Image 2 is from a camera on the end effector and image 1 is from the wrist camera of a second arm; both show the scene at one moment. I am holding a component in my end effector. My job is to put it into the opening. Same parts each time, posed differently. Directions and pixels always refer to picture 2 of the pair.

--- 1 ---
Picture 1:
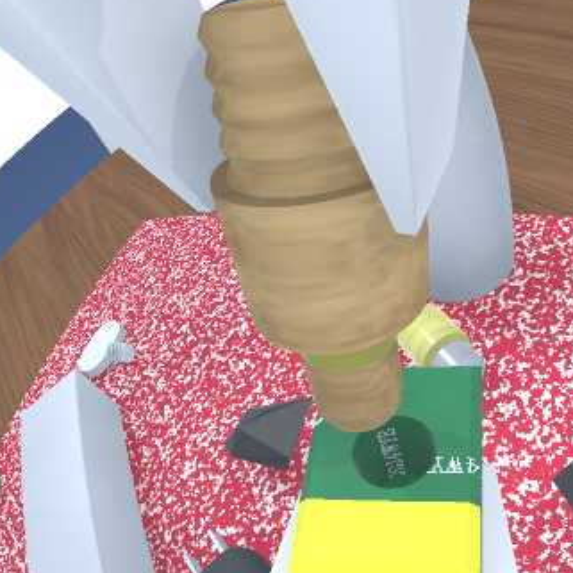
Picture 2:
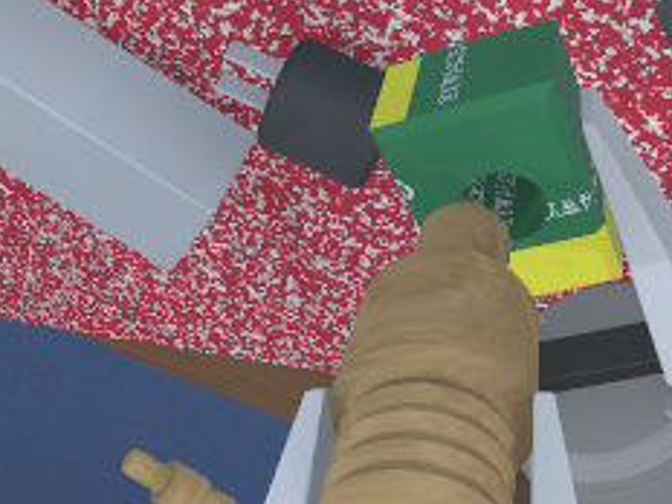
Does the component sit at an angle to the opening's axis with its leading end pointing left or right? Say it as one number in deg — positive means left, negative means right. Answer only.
-2

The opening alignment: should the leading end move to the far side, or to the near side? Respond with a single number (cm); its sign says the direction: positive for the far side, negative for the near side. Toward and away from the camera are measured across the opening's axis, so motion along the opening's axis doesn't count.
0.13

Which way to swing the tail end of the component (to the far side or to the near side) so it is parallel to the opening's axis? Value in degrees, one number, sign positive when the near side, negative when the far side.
-7

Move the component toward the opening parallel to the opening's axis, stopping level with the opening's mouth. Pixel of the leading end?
(470, 199)

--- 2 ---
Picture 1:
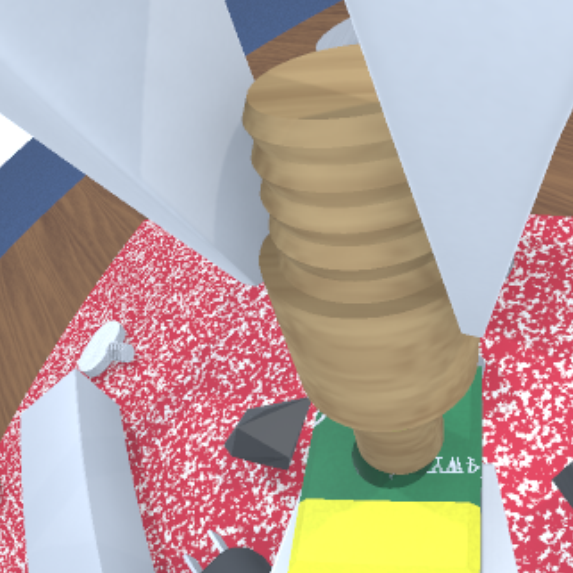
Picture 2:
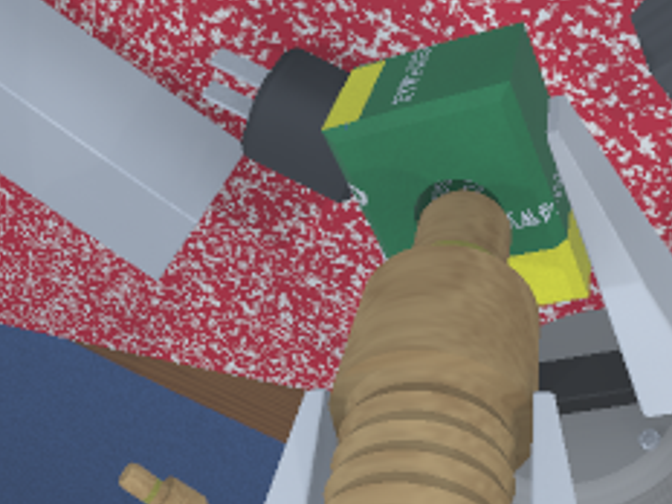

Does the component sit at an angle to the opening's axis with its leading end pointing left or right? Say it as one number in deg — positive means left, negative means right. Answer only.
2

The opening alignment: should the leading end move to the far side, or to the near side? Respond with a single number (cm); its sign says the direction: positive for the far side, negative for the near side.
0.11

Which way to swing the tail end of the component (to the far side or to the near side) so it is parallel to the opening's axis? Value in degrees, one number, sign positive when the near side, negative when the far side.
-2

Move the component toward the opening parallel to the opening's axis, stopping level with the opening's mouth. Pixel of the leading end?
(468, 214)

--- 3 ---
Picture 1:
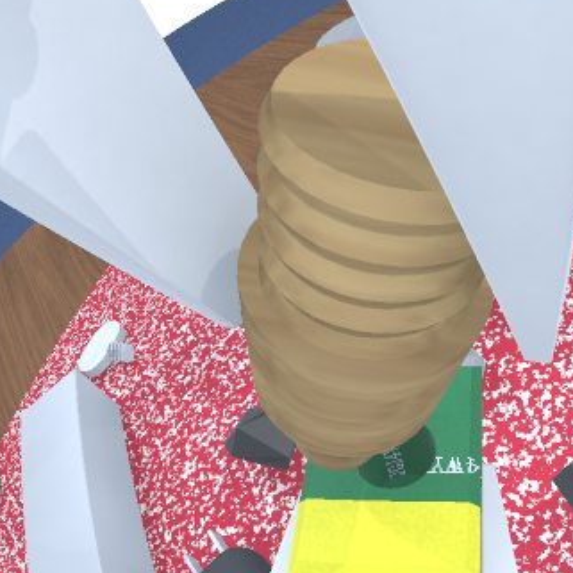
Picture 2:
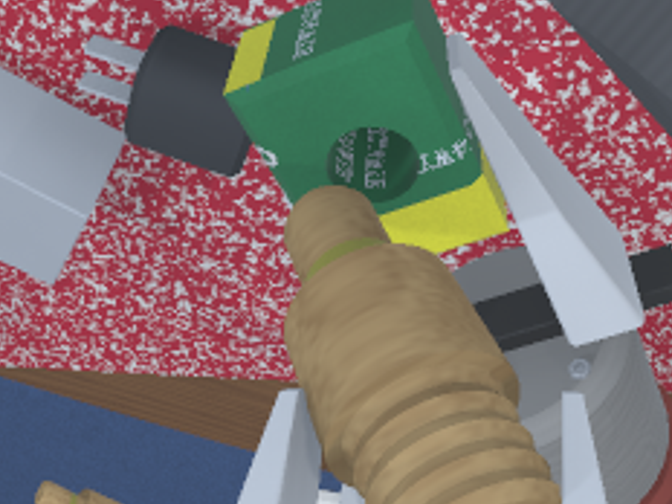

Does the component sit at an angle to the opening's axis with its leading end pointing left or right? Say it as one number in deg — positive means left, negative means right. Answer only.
20

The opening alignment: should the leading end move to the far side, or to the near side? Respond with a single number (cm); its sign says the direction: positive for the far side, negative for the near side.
-0.54

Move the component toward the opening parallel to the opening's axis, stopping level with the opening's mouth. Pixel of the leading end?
(328, 188)

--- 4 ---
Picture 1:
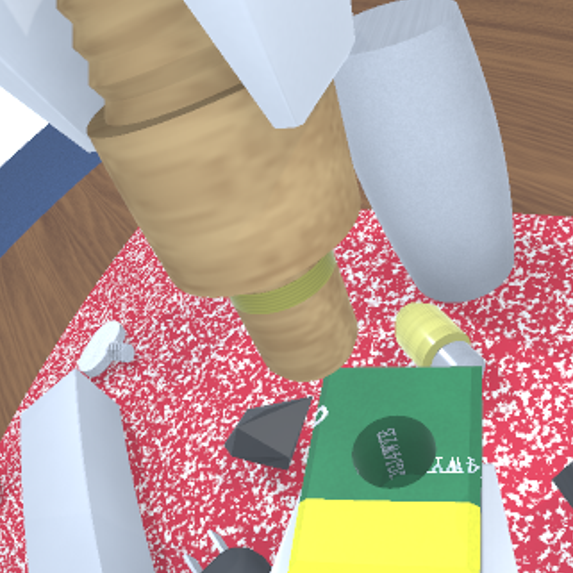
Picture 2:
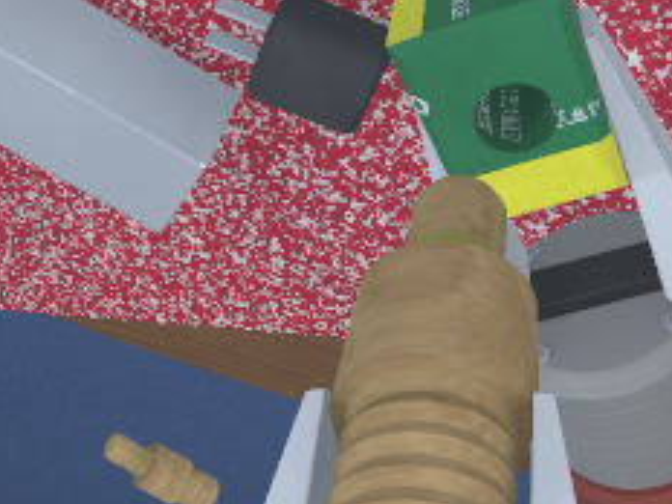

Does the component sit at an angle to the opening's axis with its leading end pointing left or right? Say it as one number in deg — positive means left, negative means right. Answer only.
-4

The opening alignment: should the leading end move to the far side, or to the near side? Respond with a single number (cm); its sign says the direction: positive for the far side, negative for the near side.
-0.02

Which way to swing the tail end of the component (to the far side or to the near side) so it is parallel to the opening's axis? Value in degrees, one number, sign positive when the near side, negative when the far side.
0

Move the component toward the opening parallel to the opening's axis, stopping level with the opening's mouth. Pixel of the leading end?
(462, 120)
